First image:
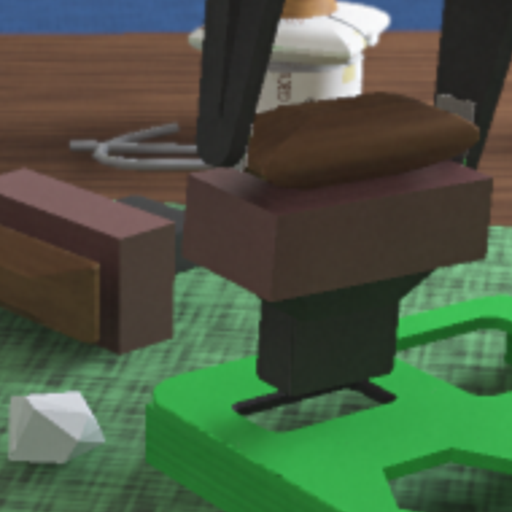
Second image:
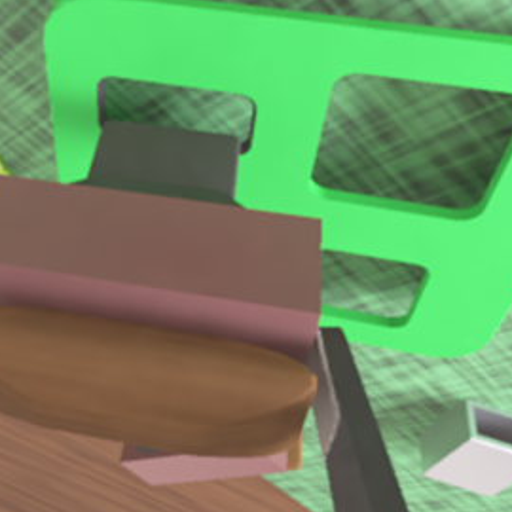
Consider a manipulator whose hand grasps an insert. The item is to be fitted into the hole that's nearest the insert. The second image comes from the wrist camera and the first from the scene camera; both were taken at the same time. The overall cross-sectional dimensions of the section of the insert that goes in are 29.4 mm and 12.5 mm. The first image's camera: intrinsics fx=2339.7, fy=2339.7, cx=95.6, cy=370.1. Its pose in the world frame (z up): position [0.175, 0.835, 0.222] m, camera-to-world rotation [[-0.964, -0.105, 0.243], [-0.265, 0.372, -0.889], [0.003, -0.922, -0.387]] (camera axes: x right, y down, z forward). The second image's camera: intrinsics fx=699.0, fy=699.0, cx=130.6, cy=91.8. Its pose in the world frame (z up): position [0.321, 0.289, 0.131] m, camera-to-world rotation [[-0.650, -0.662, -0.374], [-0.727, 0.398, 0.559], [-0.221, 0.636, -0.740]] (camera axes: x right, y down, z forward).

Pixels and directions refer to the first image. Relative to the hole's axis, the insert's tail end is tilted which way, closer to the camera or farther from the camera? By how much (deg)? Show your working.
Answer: If it were straight, the insert would be seen about 67° from end-on
It's seen about 68° from end-on
Its tail end leans 68 - 67 = 1° farther from the camera, so its tip points closer to the camera
Answer: farther, 1 degree

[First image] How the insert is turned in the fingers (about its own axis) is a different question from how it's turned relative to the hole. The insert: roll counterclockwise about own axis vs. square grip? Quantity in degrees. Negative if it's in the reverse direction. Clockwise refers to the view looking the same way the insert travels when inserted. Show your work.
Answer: Across its tip, its midline runs from (273, 387) to (374, 364)
Square in the fingers, that would run from (273, 387) to (375, 365)
So it's rolled about 0°
Answer: 0

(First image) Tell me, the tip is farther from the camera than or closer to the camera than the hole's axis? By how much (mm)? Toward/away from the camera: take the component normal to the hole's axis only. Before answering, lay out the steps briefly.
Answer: The first image: tip at (324, 375), hole at (314, 402)
The second image: tip at (170, 146), hole at (174, 116)
Let g be the gap along the axis, d the offset away from the first image's camera, and s the offset to the right in the first image
s ≈ 2.0 mm
In the first image it looks 5.8 mm out along the axis: 0.92 g + 0.4 d = 5.8
In the second image it looks 6.5 mm out along the axis: 0.68 g - 0.63 d + 0.37 s = 6.5
Solving: g = 7.0 mm, d = -1.6 mm
Answer: closer, 1.6 mm

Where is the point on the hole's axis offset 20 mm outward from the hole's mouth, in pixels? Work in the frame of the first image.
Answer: (318, 317)

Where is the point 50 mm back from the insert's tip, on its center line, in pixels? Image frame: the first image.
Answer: (343, 154)

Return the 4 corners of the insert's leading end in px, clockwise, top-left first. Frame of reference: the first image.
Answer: (256, 378), (357, 355), (392, 373), (290, 397)

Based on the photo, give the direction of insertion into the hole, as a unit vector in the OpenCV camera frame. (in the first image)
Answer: [0.00, 0.92, 0.39]

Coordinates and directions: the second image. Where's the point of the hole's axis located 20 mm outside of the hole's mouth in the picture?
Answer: (156, 182)

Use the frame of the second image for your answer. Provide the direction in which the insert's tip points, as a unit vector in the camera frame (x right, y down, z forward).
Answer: [0.18, -0.65, 0.74]

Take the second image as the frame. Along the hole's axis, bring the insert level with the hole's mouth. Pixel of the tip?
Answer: (176, 125)

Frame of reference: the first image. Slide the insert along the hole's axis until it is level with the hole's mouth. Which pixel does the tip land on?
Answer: (323, 405)

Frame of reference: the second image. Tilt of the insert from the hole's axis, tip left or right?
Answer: left

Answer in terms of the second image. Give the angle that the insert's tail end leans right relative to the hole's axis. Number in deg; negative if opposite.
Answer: 2

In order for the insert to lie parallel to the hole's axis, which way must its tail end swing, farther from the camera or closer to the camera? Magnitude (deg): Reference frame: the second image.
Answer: 0 degrees
